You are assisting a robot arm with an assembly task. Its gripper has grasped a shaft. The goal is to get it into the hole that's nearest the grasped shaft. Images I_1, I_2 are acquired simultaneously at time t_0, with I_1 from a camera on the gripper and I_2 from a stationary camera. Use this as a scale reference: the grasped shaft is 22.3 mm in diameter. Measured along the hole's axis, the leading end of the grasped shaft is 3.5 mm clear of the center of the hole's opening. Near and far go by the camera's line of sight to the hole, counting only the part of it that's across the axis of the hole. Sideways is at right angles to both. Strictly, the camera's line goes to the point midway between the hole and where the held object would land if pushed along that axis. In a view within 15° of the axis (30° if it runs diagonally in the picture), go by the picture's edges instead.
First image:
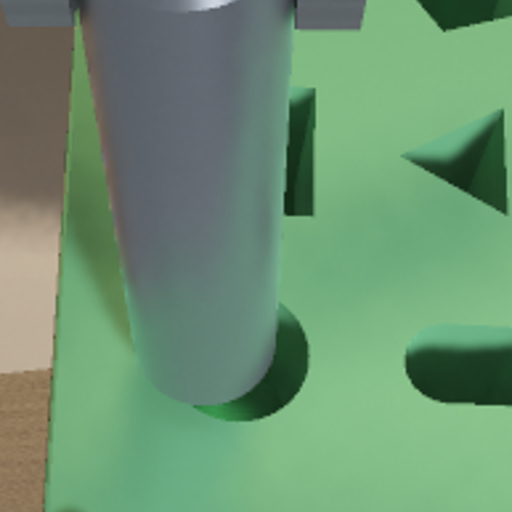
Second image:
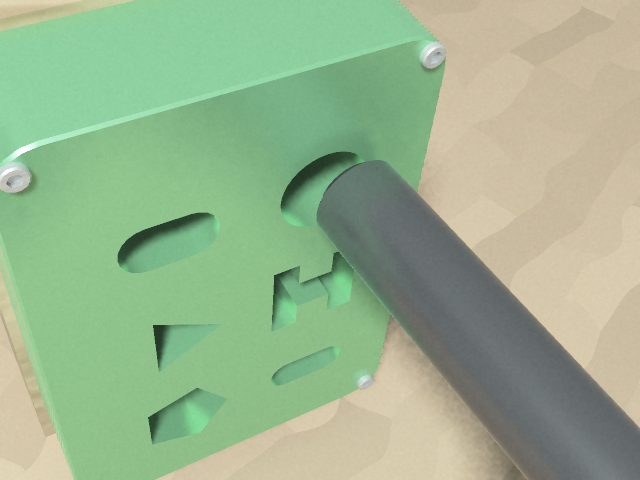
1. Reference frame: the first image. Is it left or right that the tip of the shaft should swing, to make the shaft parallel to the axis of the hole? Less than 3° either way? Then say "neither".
left

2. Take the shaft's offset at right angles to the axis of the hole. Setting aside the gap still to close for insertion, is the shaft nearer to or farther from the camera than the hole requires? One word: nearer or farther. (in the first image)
nearer
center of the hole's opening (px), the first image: [237, 353]
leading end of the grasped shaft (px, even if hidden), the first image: [204, 344]
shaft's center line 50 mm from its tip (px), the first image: [196, 180]
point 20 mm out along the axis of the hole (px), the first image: [246, 299]
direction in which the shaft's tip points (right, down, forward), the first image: [0.01, 0.33, 0.95]
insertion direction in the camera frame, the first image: [-0.06, 0.32, 0.94]
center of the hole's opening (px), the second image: [324, 190]
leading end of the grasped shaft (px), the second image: [351, 192]
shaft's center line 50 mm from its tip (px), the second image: [487, 346]
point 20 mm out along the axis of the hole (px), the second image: [367, 248]
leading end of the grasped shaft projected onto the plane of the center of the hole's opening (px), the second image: [344, 183]
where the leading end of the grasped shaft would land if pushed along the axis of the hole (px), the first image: [203, 353]

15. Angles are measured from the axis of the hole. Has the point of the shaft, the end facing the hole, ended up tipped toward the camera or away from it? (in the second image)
Toward the camera

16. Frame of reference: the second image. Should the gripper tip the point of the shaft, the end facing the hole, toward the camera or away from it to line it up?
Away from it

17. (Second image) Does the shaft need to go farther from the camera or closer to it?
Closer to the camera, by 2.5 mm.

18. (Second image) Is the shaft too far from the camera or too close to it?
Too far from the camera, by 2.5 mm.
